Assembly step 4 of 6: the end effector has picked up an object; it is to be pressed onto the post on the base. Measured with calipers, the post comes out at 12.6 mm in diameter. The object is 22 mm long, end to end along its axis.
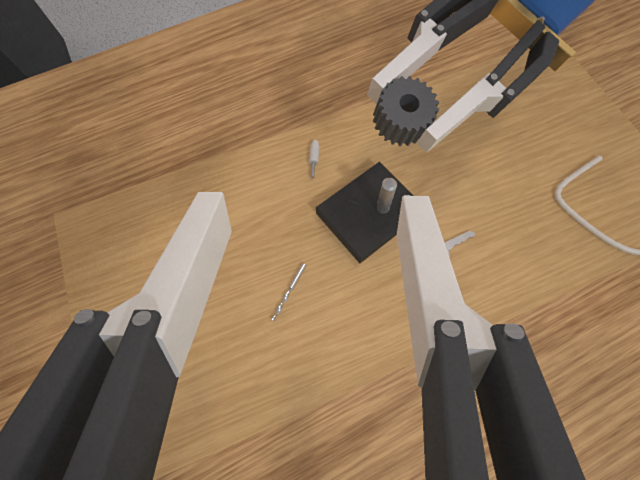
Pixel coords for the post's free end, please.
(389, 183)

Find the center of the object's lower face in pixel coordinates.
(400, 120)

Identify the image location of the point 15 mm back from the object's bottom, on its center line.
(406, 108)

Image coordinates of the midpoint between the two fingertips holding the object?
(400, 116)

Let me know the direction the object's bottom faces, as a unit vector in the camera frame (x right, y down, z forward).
[-0.07, 0.21, 0.97]

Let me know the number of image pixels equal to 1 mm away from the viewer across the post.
1.0

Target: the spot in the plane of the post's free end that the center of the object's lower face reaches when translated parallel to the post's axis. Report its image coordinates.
(387, 170)

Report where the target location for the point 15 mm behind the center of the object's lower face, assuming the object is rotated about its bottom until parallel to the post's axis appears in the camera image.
(404, 105)

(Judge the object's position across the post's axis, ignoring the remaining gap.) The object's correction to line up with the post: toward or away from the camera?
Toward

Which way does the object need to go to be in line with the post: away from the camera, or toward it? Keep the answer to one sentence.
It needs to go toward the camera.

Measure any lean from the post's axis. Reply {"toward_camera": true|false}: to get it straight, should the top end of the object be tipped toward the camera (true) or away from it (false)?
{"toward_camera": false}

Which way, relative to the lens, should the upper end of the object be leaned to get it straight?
Away from the lens

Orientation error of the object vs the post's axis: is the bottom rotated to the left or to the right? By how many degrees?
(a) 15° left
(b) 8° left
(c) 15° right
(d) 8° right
b

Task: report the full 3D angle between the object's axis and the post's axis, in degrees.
11
